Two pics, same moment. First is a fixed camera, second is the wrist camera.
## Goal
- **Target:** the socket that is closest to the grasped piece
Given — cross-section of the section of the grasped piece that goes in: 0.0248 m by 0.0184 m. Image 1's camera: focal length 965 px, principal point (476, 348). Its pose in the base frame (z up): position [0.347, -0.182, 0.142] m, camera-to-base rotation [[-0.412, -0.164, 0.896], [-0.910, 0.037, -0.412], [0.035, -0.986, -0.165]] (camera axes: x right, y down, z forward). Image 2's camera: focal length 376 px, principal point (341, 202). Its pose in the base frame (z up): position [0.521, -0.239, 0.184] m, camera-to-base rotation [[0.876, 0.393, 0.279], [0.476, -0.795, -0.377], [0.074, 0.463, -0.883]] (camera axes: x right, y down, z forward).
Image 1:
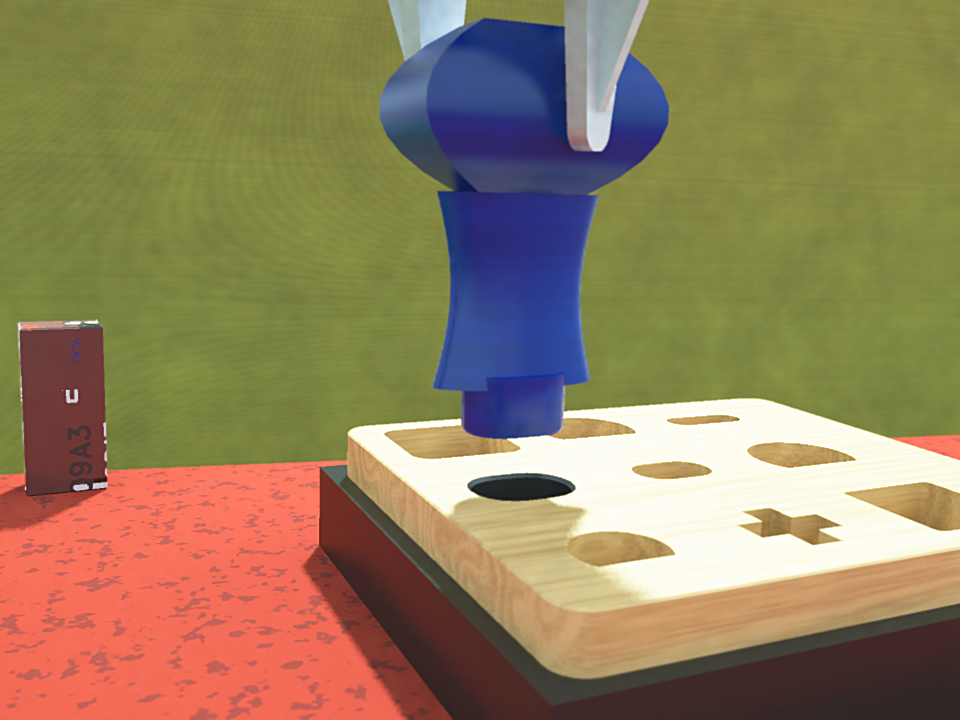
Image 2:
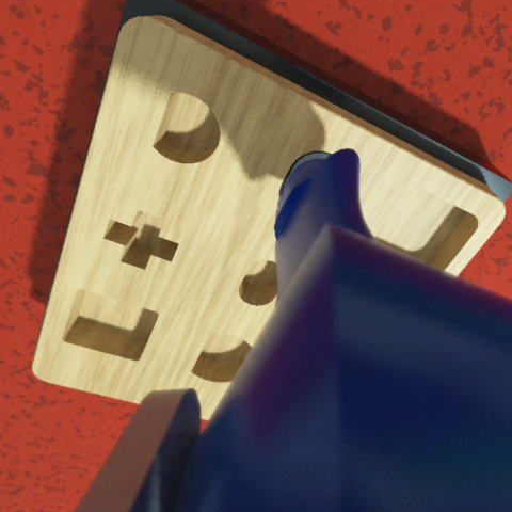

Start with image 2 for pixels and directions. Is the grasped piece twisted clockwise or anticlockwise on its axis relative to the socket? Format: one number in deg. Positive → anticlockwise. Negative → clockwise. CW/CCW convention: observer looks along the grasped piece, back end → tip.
0
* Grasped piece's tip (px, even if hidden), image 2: (314, 196)

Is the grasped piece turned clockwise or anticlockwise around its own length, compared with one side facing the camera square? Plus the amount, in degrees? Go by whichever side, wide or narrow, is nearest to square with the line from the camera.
29° clockwise
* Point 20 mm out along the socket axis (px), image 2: (315, 219)
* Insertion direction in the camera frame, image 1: [-0.03, 0.99, 0.16]
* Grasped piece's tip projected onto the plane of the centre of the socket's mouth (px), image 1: (509, 490)
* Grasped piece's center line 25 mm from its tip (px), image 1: (515, 323)

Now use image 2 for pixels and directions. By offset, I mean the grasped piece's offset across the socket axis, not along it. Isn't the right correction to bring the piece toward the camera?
No

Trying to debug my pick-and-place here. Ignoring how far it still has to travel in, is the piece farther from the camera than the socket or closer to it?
Closer

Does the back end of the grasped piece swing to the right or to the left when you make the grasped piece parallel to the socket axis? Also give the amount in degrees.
0°

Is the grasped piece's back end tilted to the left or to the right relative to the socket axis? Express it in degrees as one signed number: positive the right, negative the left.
0
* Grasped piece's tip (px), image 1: (512, 428)
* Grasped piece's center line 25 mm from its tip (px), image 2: (316, 244)
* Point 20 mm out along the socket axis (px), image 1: (525, 405)
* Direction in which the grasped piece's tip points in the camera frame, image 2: [-0.08, -0.46, 0.88]
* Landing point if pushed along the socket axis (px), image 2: (314, 175)

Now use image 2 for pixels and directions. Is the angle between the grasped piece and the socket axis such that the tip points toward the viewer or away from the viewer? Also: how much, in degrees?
0°

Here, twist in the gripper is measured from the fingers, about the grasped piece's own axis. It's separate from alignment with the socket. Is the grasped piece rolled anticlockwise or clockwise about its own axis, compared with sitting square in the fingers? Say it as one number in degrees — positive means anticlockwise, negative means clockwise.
-30
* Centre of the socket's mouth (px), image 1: (521, 486)
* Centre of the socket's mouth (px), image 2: (314, 189)

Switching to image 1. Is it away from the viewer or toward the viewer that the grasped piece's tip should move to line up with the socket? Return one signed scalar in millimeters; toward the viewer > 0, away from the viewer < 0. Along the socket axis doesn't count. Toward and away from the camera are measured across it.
-4.2
